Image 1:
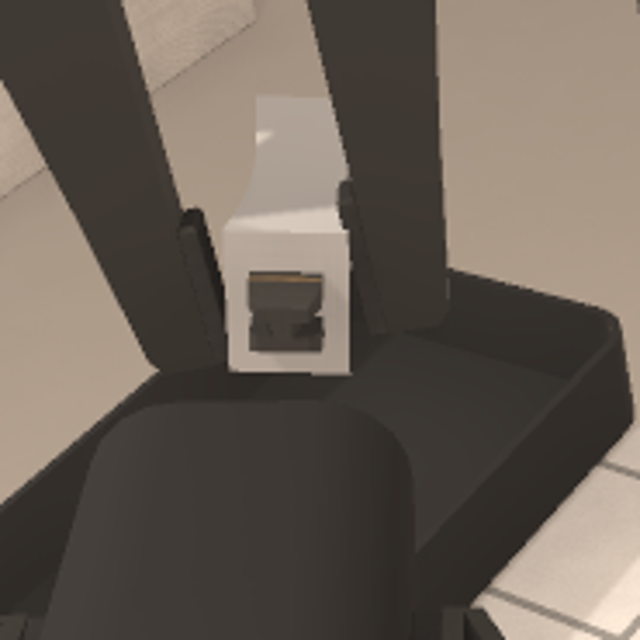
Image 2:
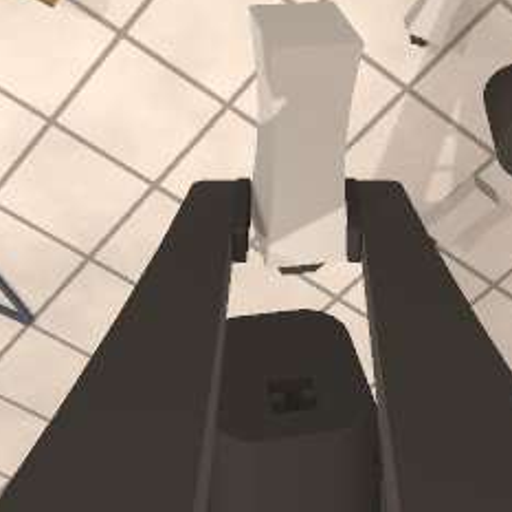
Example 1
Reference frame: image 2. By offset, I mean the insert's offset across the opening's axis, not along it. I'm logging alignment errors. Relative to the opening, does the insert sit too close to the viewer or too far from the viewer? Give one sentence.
It sits too close to the viewer.
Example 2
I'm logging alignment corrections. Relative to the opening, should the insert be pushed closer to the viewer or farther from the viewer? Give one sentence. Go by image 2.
It should be pushed farther from the viewer.
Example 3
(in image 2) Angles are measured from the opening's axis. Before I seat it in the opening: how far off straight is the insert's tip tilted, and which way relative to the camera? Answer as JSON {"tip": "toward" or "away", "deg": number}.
{"tip": "away", "deg": 2}
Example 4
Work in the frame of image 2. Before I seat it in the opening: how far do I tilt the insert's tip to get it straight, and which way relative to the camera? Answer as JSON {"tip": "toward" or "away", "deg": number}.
{"tip": "toward", "deg": 2}
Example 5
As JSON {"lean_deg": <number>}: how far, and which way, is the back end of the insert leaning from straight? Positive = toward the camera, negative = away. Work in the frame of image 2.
{"lean_deg": 2}
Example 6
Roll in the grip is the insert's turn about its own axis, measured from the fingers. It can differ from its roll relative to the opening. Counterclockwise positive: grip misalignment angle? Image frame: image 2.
+12°
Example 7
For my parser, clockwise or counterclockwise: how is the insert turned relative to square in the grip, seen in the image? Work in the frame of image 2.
counterclockwise
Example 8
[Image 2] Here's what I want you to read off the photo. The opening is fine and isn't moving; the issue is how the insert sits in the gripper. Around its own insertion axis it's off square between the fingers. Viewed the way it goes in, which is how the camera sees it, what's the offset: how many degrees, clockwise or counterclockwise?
12 degrees counterclockwise
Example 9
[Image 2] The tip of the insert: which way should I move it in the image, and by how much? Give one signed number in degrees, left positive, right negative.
-2°
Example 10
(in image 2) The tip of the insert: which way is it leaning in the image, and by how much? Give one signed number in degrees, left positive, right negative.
2°
